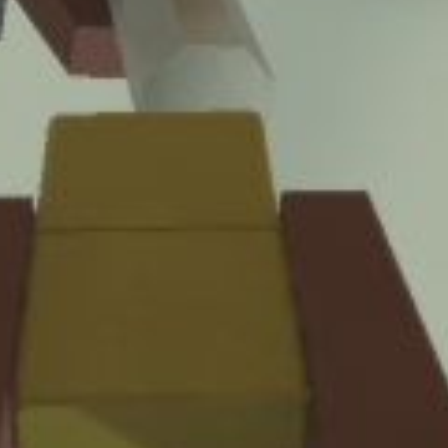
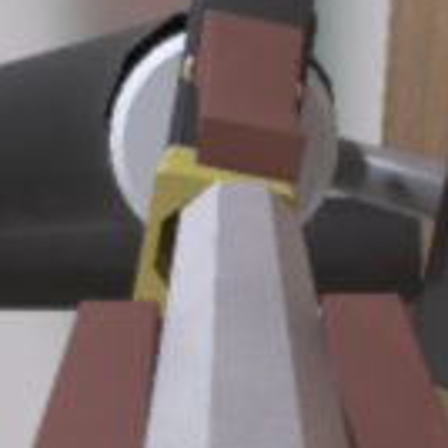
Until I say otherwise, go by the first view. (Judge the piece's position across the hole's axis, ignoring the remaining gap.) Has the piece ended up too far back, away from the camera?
No
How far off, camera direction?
1.4 mm too close to the camera.
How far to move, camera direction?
1.4 mm away from the camera.
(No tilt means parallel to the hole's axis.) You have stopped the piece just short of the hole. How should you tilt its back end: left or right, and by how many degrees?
Right, 6.3°
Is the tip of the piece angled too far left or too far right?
Too far right
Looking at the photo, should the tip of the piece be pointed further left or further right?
It should be pointed further left.
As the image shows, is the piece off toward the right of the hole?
Yes
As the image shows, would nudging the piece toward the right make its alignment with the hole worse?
Yes
